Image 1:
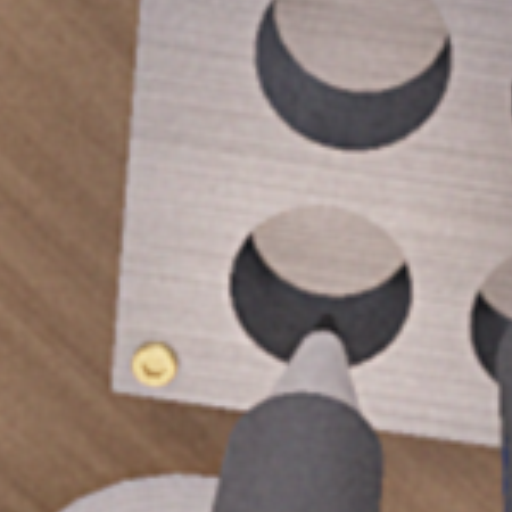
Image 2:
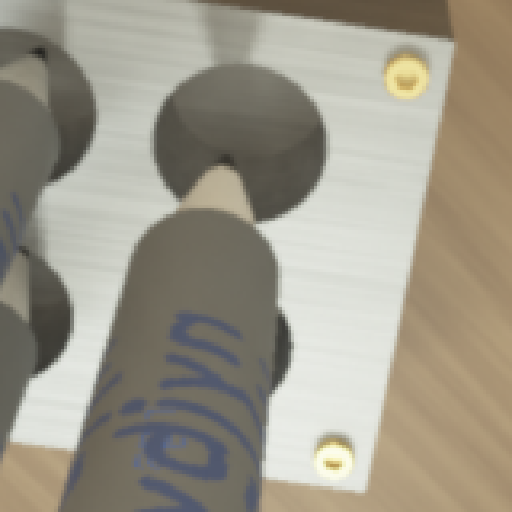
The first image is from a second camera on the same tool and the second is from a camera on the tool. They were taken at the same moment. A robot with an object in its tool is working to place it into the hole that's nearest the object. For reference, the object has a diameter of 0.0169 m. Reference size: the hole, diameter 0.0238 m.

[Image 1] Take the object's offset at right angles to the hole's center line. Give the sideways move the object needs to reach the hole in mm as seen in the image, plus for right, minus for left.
-1.5 mm
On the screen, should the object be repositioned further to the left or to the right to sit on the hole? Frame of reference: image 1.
It should be repositioned further to the left.
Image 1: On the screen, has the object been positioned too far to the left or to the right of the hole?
It has been positioned too far to the right.
